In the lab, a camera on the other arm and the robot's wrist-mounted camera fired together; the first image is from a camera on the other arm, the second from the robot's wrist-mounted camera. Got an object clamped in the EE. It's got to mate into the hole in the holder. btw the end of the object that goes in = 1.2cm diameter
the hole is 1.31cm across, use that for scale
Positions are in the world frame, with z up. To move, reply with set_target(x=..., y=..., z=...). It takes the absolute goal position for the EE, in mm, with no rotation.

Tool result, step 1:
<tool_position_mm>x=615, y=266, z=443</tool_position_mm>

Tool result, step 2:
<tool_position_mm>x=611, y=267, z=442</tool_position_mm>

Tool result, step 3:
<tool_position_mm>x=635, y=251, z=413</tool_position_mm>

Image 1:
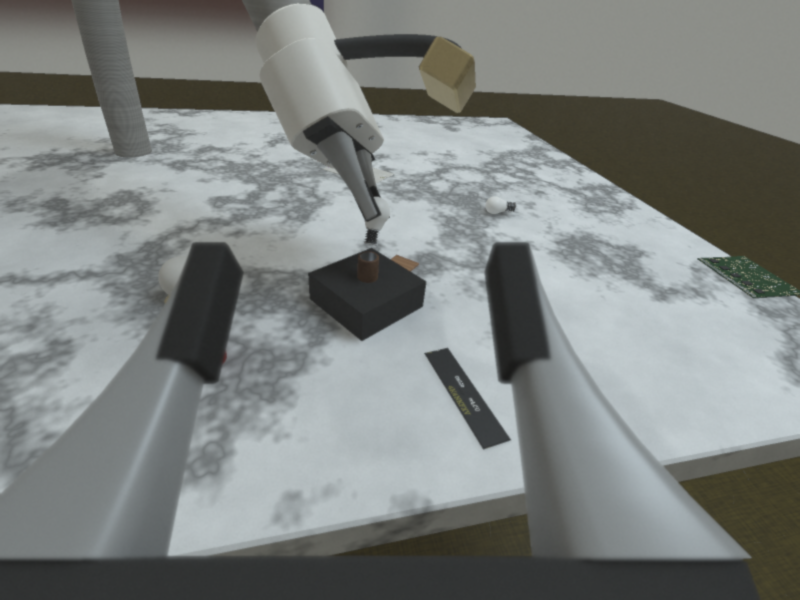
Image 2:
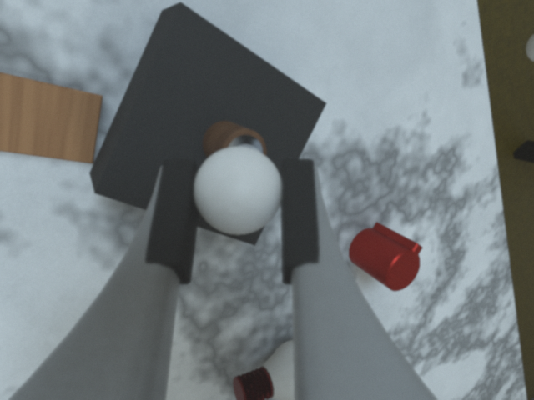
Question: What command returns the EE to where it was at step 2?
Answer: set_target(x=611, y=267, z=442)
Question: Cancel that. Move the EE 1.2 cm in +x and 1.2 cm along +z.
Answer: set_target(x=647, y=251, z=425)
